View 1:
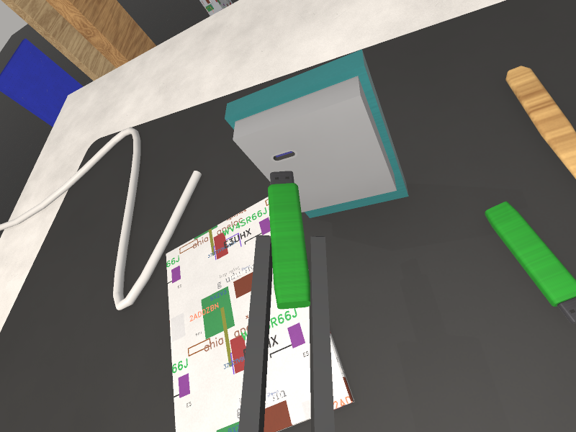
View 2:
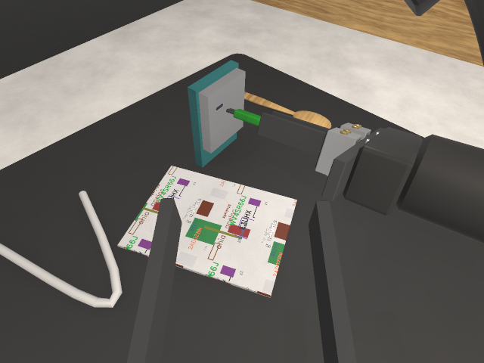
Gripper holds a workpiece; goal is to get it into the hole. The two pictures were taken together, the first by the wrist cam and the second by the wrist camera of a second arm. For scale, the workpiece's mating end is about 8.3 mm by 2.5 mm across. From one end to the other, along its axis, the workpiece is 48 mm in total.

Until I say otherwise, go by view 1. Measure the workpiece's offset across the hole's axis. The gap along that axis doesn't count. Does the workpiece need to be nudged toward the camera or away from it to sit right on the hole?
Away from it
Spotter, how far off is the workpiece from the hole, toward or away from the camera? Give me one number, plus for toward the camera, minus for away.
+1.2 mm
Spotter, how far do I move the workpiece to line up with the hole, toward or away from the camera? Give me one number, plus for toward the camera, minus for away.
-1.2 mm
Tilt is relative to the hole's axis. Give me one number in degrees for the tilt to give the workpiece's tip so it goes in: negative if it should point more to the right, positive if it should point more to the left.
-5.8°
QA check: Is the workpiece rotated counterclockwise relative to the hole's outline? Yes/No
No
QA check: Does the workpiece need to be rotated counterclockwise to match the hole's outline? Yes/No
Yes
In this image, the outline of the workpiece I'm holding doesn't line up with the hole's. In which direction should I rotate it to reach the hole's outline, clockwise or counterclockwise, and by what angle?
Counterclockwise, 26.1°.
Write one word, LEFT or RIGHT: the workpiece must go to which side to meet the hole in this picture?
RIGHT
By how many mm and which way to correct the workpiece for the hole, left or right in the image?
0.7 mm right
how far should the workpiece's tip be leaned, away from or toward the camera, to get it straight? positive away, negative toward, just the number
-3.6°
